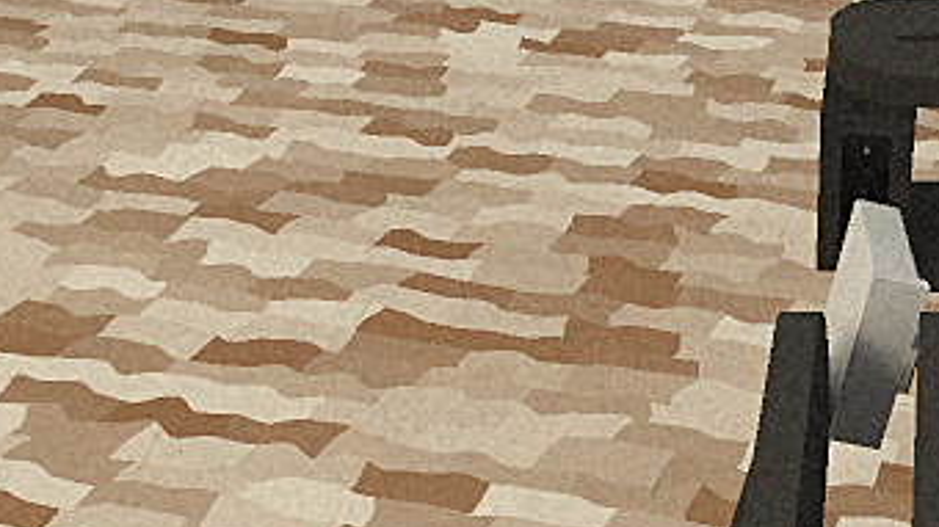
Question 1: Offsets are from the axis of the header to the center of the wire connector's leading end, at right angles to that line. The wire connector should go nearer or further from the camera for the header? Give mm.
Nearer, 5 mm.
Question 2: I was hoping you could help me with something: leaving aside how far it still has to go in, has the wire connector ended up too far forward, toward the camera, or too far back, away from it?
back
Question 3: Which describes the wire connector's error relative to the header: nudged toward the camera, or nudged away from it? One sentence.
It's nudged away from the camera.
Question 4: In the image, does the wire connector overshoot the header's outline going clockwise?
Yes.
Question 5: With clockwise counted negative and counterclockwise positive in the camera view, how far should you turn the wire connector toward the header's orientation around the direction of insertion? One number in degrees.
+13°
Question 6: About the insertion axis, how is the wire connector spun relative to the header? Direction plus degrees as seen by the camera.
CW 13°
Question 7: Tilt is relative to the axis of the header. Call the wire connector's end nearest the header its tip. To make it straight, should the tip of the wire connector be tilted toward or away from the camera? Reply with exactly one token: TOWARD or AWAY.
TOWARD
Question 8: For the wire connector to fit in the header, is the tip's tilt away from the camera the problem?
Yes
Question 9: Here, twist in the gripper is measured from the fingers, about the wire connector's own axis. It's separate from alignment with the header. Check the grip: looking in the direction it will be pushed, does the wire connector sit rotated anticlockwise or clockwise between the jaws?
It sits rotated clockwise between the jaws.
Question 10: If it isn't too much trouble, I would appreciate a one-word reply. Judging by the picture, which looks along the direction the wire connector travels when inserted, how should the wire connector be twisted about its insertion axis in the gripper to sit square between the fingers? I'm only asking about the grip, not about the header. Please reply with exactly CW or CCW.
CCW
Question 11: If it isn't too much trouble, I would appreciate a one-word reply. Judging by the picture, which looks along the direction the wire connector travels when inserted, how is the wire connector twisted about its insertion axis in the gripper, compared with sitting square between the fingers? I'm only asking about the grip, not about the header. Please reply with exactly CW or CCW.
CW
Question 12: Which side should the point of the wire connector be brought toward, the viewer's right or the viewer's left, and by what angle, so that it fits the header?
The viewer's right, 6°
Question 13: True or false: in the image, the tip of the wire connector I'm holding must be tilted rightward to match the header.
True
